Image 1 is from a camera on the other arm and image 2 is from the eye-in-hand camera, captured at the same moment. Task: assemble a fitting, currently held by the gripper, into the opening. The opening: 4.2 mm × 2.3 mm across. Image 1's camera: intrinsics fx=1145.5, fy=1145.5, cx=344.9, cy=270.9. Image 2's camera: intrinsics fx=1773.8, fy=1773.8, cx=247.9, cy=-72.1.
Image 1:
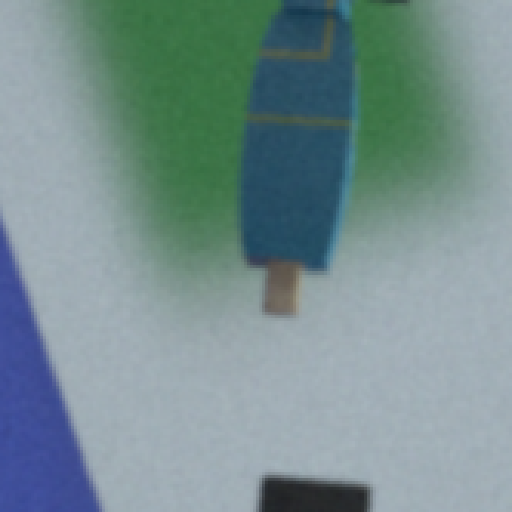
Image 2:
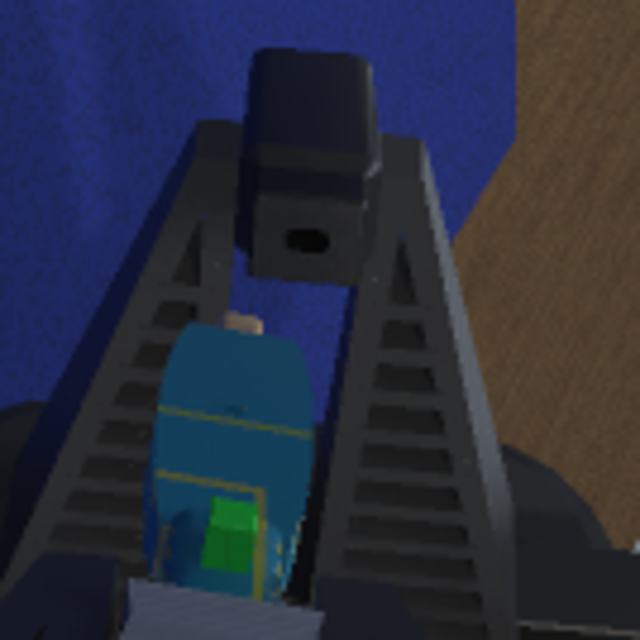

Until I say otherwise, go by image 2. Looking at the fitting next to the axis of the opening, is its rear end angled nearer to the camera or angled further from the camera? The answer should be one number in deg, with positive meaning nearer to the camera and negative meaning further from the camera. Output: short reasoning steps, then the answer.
If it were straight, the fitting would be seen about 27° from end-on
It's seen about 27° from end-on
Its rear end leans 27 - 27 = 0°
Final answer: 0
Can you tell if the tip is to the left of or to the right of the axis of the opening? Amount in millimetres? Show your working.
Tip at [240, 323], opening at [307, 240]
Gap along the axis ≈ 16.4 mm
Pushed straight in, it lands at [247, 239]
Its miss has a component of 59.6 px to the left
Scale that way ≈ 11.12 px/mm
Offset = 59.6 / 11.12 = 5.4 mm
Final answer: Left, 5.4 mm
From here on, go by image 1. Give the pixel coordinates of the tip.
[279, 313]
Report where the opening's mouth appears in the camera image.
[316, 484]
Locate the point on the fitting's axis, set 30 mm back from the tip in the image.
[310, 47]
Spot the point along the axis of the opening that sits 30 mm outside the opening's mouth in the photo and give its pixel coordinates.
[345, 194]
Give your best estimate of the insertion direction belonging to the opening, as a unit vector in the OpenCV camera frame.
[-0.09, 0.95, -0.31]
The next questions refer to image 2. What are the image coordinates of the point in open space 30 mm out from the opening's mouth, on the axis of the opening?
[306, 411]
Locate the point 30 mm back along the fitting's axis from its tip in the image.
[222, 538]
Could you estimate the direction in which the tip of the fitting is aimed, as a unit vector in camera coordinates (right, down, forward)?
[0.03, -0.25, 0.97]
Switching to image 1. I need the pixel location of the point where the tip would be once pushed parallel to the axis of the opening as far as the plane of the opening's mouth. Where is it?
[261, 478]
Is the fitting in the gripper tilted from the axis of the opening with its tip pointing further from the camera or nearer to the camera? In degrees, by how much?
0 degrees
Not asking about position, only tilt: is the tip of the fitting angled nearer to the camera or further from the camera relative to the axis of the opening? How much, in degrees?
0 degrees
